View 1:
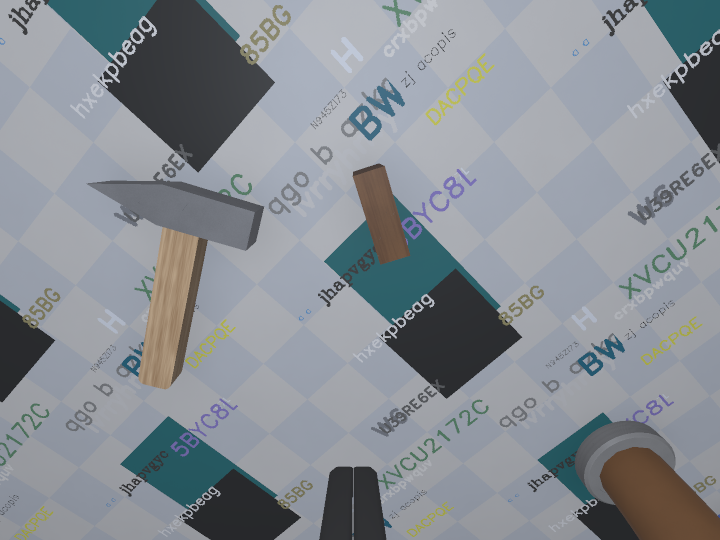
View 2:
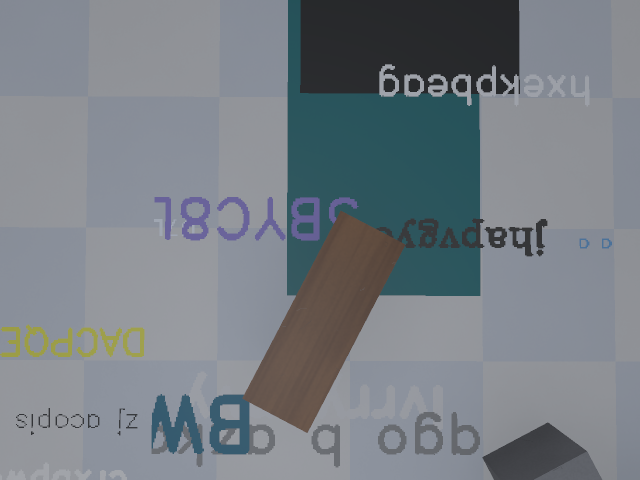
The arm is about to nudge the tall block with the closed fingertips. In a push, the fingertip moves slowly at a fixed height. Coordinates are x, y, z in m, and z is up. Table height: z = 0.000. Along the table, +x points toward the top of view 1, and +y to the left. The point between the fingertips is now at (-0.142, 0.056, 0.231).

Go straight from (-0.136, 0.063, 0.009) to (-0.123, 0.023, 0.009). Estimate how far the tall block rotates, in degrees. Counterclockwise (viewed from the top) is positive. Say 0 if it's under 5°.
29
